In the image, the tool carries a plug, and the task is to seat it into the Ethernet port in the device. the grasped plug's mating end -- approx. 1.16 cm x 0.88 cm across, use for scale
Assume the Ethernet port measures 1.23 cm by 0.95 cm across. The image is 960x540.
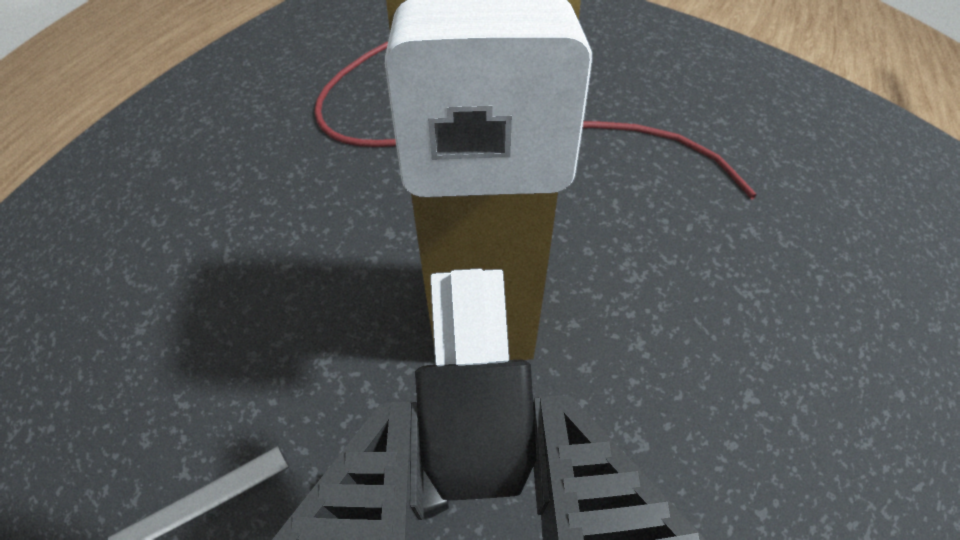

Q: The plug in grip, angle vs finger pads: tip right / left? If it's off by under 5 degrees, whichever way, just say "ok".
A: ok
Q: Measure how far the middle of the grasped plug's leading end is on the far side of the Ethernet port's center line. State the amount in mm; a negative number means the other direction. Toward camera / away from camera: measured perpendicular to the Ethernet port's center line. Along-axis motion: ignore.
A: +13.0
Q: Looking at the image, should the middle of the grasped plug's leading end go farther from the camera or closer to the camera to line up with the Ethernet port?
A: Closer
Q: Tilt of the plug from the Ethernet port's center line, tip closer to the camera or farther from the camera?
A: Closer
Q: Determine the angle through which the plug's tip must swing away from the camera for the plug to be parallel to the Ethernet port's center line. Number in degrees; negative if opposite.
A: +30
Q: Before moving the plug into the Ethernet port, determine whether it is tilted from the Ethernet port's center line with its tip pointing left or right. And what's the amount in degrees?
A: 1 degree left
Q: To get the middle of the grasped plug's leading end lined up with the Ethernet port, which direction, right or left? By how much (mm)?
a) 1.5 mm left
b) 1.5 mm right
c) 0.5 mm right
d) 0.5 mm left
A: b
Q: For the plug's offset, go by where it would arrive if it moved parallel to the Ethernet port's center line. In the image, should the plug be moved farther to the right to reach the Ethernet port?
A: Yes
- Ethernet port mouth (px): (470, 138)
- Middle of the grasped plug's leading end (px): (466, 274)
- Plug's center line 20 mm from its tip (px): (474, 393)
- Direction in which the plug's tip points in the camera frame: [-0.06, -0.99, 0.14]
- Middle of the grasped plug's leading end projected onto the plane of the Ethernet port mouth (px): (464, 191)
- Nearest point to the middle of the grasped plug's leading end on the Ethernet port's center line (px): (474, 221)
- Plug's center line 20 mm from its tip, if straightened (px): (470, 381)
